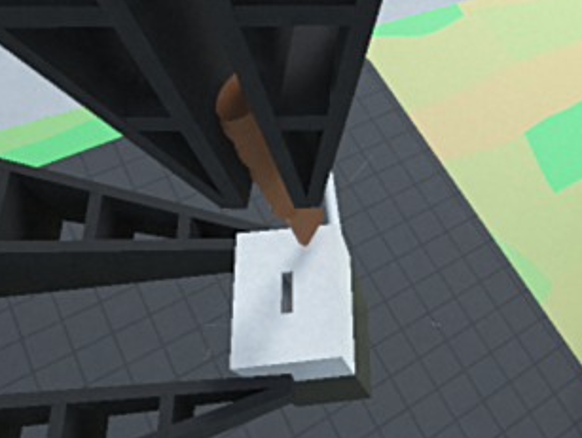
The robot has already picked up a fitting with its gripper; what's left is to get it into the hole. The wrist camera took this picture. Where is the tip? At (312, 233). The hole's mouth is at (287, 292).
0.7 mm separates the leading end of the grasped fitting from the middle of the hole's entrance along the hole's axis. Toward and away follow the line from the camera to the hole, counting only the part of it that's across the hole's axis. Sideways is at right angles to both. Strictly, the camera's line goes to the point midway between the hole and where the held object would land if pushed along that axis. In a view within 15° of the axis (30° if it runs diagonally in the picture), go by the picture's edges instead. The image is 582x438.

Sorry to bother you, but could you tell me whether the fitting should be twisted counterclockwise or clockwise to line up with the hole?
Counterclockwise
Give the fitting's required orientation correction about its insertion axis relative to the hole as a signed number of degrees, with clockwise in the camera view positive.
-31°
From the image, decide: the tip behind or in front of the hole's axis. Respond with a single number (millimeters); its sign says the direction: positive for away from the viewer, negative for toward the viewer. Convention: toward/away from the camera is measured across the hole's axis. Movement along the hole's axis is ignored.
5.0
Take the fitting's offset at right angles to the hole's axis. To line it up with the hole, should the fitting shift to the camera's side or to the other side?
the camera's side
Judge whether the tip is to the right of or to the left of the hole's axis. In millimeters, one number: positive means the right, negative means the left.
6.7
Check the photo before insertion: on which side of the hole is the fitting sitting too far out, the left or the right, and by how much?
The right, 6.7 mm
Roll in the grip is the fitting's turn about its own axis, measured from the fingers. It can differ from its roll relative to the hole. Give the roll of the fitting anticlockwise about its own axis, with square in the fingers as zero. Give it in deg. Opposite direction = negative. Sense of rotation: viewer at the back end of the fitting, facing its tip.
-26
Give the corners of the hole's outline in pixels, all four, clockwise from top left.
(281, 272), (293, 271), (292, 312), (280, 314)
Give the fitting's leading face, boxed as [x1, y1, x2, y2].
[304, 221, 321, 245]
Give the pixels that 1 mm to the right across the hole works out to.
8.1
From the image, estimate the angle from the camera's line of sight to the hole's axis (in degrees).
20
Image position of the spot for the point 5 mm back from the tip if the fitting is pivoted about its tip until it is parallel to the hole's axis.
(306, 219)
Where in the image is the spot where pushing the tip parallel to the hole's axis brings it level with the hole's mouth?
(313, 235)
